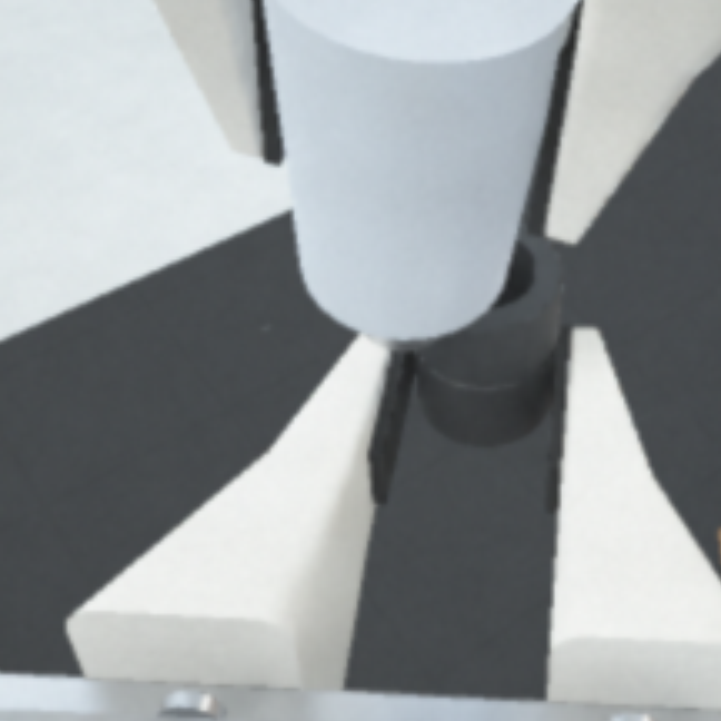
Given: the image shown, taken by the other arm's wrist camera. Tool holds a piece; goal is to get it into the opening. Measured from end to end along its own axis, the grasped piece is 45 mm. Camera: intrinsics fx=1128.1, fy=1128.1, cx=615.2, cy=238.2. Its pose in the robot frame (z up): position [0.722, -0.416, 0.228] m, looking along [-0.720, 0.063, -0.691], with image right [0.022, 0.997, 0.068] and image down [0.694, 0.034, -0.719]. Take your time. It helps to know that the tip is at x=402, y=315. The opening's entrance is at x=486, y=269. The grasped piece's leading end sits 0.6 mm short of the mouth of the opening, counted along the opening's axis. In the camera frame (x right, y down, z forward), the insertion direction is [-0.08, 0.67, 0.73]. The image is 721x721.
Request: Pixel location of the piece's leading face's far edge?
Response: x=401, y=280
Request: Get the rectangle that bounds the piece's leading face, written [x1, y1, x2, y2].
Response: [356, 281, 446, 351]
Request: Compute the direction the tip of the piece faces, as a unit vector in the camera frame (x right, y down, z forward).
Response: [-0.17, 0.66, 0.73]
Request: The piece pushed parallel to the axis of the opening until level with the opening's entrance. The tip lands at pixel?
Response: x=402, y=318
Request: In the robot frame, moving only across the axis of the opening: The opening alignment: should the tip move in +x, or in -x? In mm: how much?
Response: 7.5 mm -x
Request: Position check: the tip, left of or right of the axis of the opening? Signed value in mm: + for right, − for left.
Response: -9.2
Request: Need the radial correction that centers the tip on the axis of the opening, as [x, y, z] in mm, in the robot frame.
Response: [-7.5, 8.4, 0.4]
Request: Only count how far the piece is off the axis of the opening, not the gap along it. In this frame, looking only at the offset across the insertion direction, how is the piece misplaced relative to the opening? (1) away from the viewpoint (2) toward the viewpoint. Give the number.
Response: 2
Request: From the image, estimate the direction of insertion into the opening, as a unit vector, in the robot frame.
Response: [-0.06, -0.01, -1.00]
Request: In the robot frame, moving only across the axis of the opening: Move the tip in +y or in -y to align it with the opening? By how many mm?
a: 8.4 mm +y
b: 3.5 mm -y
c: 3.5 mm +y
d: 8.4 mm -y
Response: a
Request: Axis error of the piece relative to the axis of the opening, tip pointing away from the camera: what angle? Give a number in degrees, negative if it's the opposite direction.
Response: 1
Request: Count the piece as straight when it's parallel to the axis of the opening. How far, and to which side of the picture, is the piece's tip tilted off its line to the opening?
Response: 5° to the left
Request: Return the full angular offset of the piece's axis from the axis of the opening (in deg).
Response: 5
